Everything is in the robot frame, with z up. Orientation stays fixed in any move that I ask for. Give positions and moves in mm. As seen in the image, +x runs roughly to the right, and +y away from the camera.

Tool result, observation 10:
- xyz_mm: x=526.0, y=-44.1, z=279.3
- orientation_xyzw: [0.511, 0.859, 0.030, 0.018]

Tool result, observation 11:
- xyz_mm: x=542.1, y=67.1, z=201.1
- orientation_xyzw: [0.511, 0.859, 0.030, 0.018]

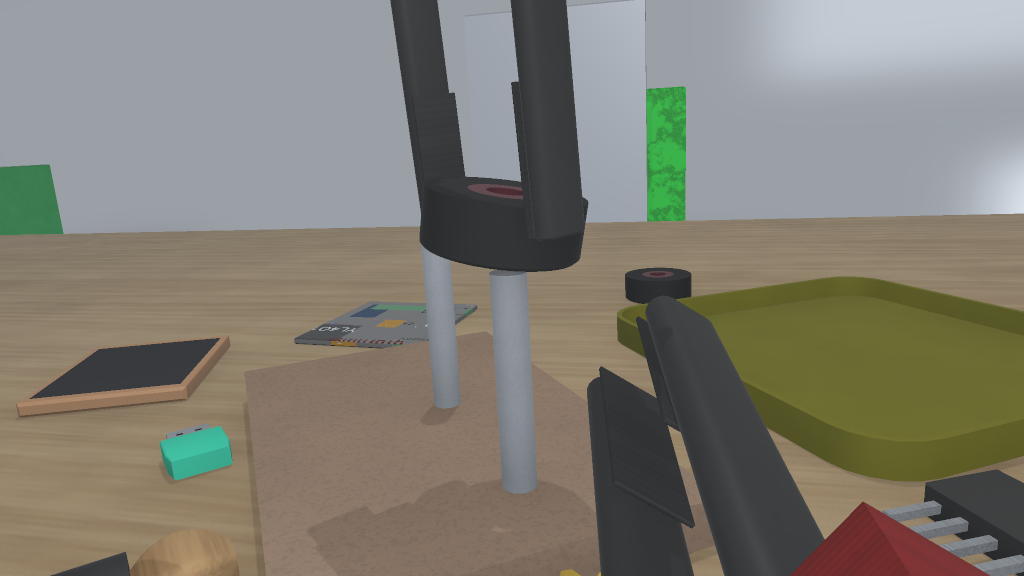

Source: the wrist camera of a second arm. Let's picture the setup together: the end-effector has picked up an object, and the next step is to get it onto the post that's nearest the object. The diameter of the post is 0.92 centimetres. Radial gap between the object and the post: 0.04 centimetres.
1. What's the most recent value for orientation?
[0.511, 0.859, 0.030, 0.018]

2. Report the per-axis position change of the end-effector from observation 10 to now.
x=16.1, y=111.2, z=-78.2

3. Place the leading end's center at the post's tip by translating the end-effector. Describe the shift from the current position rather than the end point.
x=1.5, y=-1.3, z=-5.5
